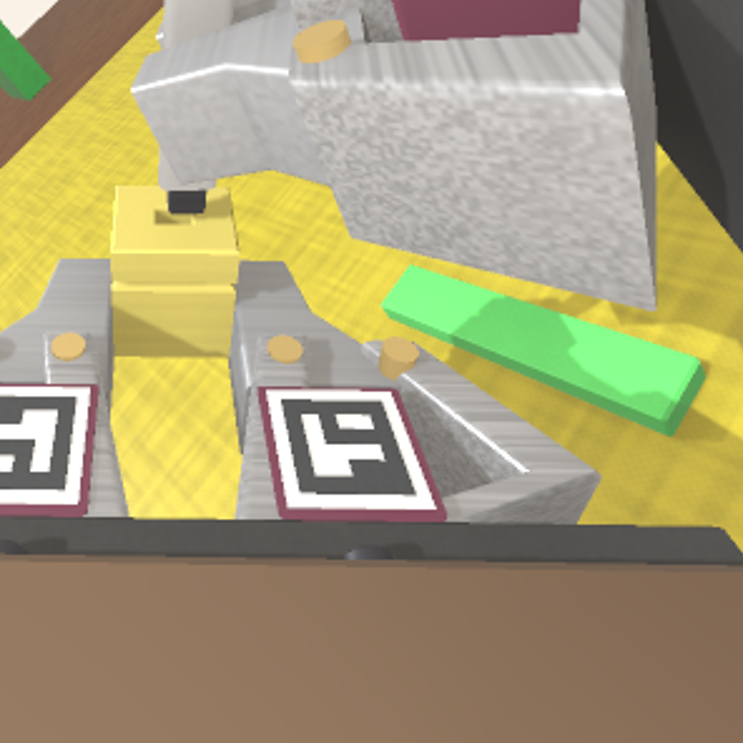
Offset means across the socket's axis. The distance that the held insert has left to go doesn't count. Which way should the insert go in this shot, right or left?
It should go left.
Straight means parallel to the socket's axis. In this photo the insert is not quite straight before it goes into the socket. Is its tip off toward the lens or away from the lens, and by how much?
Away from the lens, 2.7°
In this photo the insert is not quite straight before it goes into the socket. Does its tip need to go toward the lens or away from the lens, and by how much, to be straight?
Toward the lens, 2.7°
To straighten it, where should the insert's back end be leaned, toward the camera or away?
It should be leaned away from the camera.
